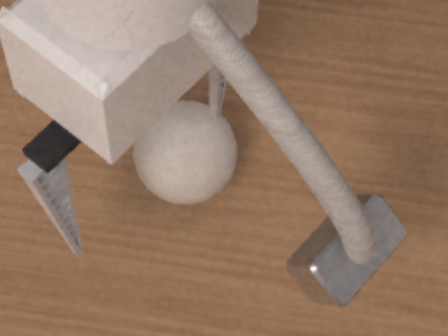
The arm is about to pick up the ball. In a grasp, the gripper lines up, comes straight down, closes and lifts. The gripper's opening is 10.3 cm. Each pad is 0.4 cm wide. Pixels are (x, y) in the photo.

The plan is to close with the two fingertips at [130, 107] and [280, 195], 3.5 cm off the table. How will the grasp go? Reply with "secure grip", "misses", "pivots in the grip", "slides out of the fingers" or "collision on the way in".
secure grip
